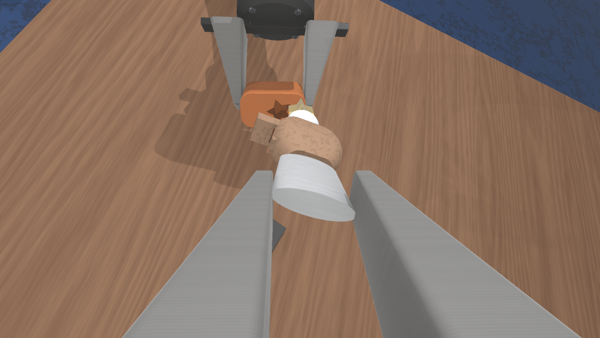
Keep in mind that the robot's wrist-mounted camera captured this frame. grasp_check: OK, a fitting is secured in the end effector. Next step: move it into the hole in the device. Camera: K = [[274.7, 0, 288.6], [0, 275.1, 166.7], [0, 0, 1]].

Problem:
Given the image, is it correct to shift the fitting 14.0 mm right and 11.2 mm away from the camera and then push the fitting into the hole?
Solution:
Not yet. That move goes the wrong way. Roll the fitting 21 degrees counterclockwise, as seen from its rear end. Shift the fitting 14.0 mm left and 11.2 mm away from the camera. Then push it straight in.
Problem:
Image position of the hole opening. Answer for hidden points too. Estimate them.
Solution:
(279, 111)
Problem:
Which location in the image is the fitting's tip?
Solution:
(299, 109)
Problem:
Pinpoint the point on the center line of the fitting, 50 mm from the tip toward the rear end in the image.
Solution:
(305, 148)
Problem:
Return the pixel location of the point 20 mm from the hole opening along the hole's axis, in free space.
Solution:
(279, 122)
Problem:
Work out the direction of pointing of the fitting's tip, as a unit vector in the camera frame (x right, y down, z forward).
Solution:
[-0.02, -0.54, 0.84]
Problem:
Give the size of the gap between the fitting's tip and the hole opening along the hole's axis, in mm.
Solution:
27.4 mm
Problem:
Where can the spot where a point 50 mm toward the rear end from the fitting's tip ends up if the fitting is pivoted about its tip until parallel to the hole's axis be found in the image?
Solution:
(305, 148)
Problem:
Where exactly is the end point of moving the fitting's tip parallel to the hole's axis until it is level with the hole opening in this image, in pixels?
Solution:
(297, 95)
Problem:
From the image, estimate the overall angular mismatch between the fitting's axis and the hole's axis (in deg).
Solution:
0 degrees
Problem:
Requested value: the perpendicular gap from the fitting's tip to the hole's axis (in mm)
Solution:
17.9 mm
